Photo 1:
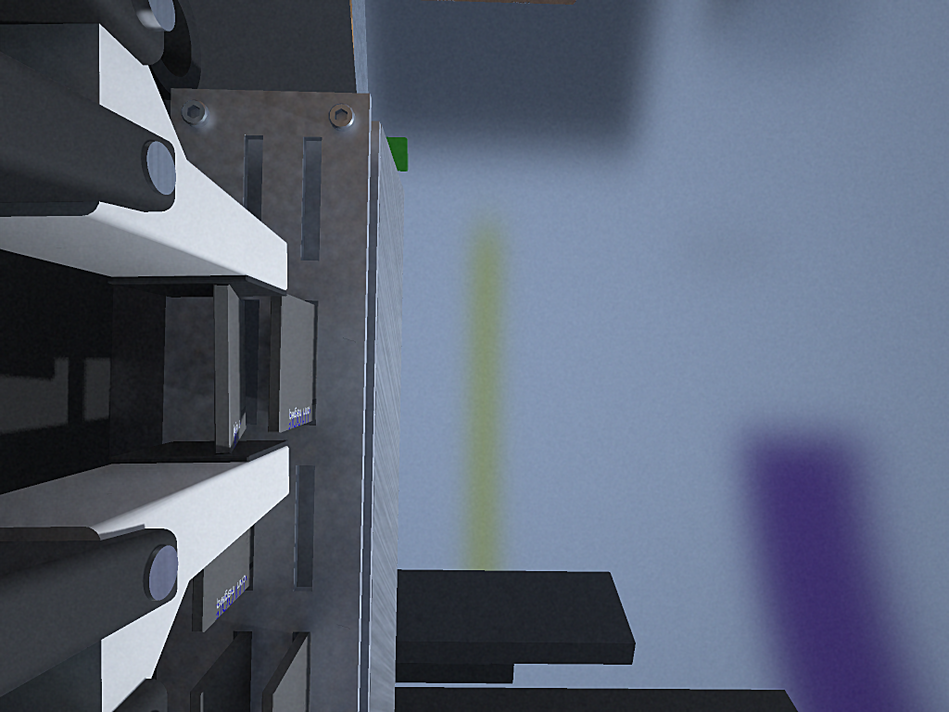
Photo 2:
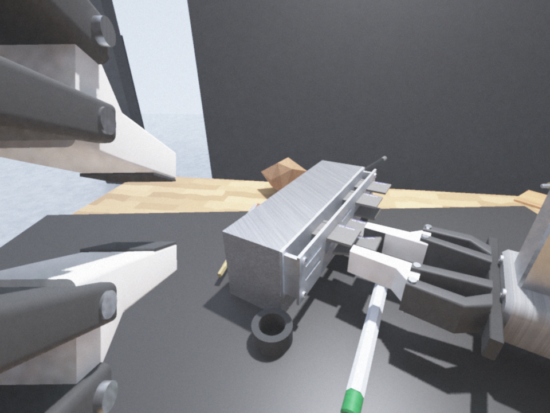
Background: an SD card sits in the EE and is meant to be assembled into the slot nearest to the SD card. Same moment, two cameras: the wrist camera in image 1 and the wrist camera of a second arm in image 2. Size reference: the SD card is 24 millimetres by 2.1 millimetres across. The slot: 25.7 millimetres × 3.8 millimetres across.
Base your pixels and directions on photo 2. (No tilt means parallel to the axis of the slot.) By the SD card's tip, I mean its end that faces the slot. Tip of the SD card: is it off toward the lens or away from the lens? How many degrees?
Away from the lens, 11.3°
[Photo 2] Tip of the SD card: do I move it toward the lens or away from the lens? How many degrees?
Toward the lens, 11.3°
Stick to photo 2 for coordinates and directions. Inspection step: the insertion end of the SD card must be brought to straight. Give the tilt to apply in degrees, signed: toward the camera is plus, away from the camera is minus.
11.3°
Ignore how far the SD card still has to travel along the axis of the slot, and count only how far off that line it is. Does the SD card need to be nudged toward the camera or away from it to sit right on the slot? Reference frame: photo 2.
Toward it
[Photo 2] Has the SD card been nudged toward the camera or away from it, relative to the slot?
Away from it
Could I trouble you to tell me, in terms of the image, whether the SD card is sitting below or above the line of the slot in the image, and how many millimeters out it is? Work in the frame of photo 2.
Above, 0.9 mm
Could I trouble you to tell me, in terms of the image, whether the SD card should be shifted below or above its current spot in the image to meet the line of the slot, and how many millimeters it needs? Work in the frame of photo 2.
Below, 0.9 mm
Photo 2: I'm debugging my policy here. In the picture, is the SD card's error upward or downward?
Upward
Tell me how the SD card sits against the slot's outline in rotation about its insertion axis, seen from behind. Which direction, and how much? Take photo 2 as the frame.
Counterclockwise, 1.7 degrees
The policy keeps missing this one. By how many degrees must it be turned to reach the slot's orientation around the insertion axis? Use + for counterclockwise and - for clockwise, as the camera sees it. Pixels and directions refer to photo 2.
-1.7°
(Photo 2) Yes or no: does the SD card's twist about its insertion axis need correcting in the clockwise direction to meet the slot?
Yes
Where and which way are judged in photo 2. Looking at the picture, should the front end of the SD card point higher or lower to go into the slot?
higher
